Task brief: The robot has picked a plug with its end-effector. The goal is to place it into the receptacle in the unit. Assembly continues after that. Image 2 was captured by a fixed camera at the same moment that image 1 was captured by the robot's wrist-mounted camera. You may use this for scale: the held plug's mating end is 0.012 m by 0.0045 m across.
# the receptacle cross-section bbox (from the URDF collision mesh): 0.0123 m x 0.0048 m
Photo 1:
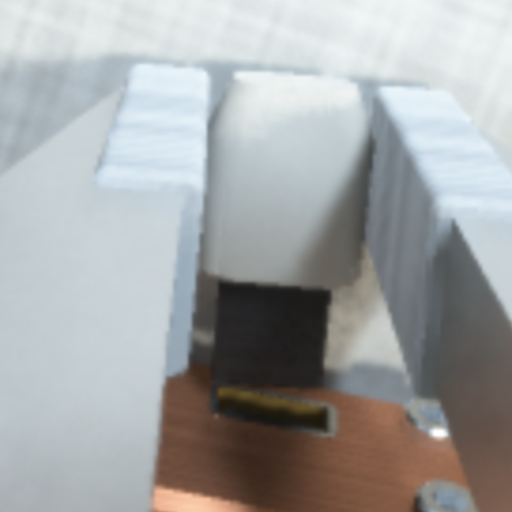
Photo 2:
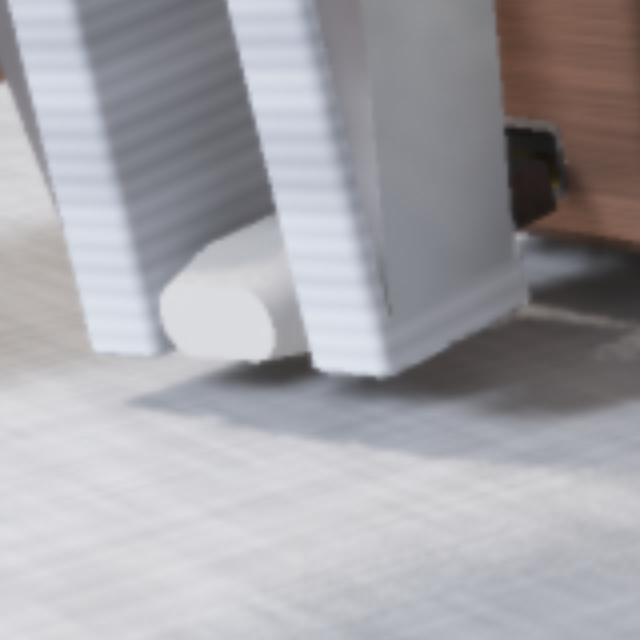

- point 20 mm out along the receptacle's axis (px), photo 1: (310, 239)
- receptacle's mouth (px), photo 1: (273, 409)
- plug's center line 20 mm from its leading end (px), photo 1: (283, 199)
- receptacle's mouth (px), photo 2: (510, 153)
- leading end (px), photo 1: (265, 377)
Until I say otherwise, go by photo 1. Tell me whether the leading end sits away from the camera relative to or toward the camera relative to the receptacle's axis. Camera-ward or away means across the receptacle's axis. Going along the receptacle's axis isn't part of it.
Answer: away
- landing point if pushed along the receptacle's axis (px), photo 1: (261, 397)
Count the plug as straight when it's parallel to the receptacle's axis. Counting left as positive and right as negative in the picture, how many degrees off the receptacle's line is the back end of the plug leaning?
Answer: 6°
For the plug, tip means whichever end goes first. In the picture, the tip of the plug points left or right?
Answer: right
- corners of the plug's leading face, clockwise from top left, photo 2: (447, 156), (548, 158), (560, 210), (459, 207)
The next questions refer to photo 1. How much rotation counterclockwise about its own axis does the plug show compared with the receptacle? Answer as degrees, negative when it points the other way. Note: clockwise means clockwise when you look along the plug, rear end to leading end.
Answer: 3
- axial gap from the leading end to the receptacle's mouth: 2.4 mm
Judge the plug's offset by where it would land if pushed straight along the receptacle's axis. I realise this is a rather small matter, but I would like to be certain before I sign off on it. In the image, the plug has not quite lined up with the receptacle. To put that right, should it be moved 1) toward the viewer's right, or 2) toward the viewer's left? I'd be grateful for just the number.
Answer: 1
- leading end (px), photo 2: (502, 183)
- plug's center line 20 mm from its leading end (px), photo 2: (334, 264)
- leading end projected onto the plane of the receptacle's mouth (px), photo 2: (524, 176)
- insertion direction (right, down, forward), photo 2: [0.78, -0.13, 0.61]
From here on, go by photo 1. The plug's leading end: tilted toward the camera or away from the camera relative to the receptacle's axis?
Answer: toward
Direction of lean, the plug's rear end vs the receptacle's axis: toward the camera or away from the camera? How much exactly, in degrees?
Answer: 5 deg away
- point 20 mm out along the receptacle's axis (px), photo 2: (324, 208)
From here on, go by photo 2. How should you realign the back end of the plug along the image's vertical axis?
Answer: Tilt it up
